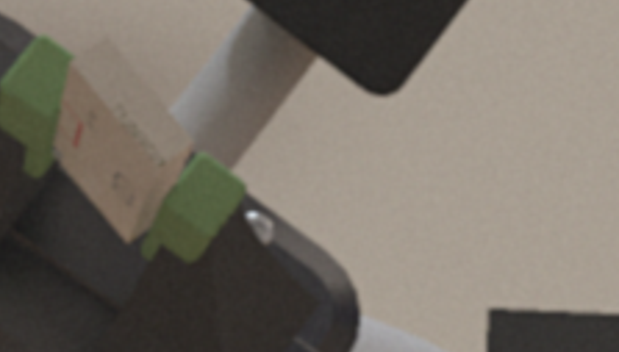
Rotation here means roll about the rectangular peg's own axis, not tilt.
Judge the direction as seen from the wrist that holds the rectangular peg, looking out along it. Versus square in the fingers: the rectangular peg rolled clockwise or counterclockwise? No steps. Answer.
Counterclockwise

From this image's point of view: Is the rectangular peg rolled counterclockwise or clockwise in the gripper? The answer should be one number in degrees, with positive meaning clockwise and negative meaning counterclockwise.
+15
